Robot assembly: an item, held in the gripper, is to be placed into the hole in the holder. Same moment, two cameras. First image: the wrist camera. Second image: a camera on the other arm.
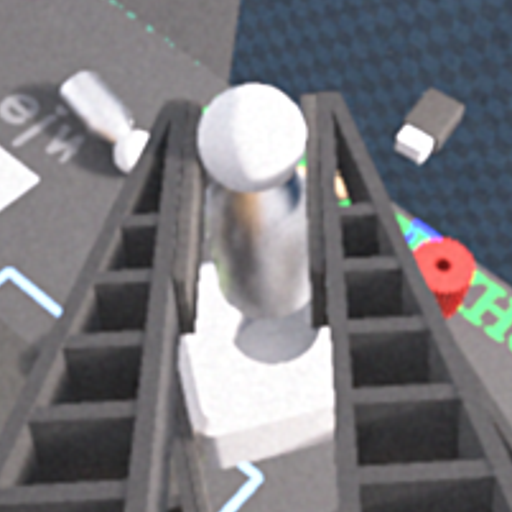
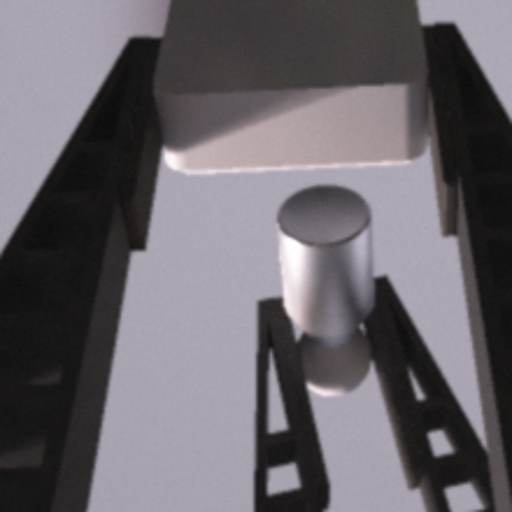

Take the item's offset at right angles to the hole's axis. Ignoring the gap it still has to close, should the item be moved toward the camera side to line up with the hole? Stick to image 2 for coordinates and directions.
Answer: No
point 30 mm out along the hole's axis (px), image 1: (263, 224)
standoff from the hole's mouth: 19.0 mm
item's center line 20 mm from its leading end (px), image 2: (329, 298)
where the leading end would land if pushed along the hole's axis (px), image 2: (317, 122)
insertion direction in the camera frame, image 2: [-0.03, -0.83, -0.56]
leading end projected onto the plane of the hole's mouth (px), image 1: (274, 334)
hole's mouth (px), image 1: (274, 322)
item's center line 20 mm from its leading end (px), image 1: (259, 203)
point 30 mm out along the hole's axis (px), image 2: (323, 252)
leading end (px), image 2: (324, 212)
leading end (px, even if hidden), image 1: (267, 276)
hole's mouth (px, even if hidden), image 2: (314, 114)
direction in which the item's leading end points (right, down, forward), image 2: [-0.03, -0.82, -0.57]
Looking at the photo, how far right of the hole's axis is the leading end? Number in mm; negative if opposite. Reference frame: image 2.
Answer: +0.5
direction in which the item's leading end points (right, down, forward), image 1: [0.00, 0.59, 0.80]
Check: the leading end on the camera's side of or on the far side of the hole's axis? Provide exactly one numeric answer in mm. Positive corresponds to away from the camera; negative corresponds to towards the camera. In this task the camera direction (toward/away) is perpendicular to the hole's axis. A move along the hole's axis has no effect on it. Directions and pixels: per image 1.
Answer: -2.3
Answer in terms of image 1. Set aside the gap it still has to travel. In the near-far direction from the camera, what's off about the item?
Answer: It's too near the camera.
